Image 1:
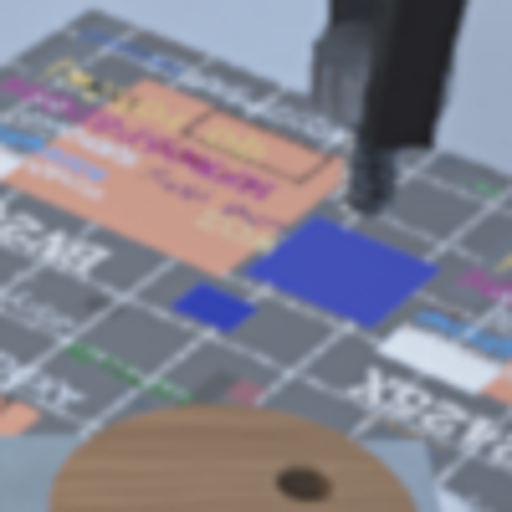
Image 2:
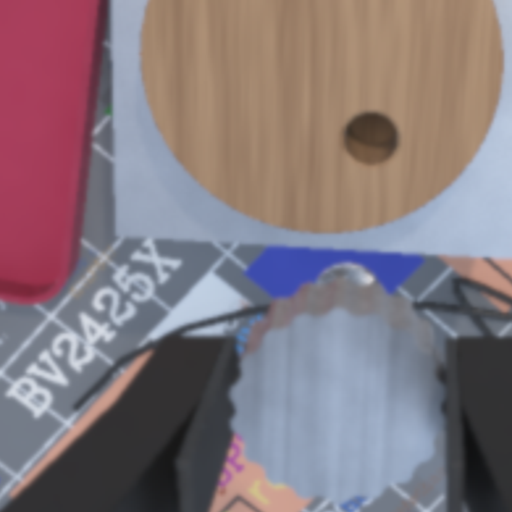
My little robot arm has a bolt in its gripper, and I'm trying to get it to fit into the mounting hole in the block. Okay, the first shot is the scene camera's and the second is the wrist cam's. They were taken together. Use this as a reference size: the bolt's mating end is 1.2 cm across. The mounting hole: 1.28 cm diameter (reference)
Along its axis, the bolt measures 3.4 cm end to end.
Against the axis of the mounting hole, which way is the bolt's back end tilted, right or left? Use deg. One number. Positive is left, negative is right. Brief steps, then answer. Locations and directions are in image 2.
Leading end at (347, 295)
30 mm back along its center line: (340, 391)
If it were straight, that would be at (331, 394)
The difference has a component of 8.6 px right
At about 7.36 px/mm, that's 8.6 / 7.36 = 1.2 mm
Its back end leans asin(1.2 / 30) = 2° that way, so its leading end points left
=> -2

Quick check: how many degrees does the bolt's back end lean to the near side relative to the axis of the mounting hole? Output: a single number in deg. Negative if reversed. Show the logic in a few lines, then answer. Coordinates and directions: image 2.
Leading end at (347, 295)
30 mm back along its center line: (340, 391)
If it were straight, that would be at (331, 394)
The difference has a component of 4.3 px to the near side
At about 6.52 px/mm, that's 4.3 / 6.52 = 0.7 mm
Its back end leans asin(0.7 / 30) = 1° that way, so its leading end points to the far side
=> +1

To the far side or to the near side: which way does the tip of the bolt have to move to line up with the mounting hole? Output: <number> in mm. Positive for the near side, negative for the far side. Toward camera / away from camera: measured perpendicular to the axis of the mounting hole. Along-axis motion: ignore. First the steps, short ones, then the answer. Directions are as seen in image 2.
Image 2: leading end at (347, 295), mounting hole at (370, 140)
Image 1: leading end at (365, 203), mounting hole at (305, 482)
Let g be the gap along the axis, d the offset away from image 2's camera, and s the offset to the right in image 2
s ≈ 0.5 mm
In image 2 it looks 25.7 mm out along the axis: 0.31 g + 0.95 d = 25.7
In image 1 it looks 58.4 mm out along the axis: 0.8 g + 0.06 d + 0.6 s = 58.4
Solving: g = 72.4 mm, d = 3.4 mm
=> +3.4
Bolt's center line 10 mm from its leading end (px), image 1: (371, 160)
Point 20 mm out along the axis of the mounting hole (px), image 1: (316, 409)
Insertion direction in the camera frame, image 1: [-0.05, 0.73, 0.68]
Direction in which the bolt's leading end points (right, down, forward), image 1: [-0.03, 0.76, 0.65]
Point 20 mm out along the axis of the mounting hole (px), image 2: (365, 168)
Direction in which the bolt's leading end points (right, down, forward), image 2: [-0.04, -0.25, 0.97]
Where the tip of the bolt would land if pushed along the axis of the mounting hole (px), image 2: (370, 155)
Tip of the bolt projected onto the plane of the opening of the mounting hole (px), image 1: (322, 482)

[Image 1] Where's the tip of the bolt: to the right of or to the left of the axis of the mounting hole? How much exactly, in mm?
3.6 mm right
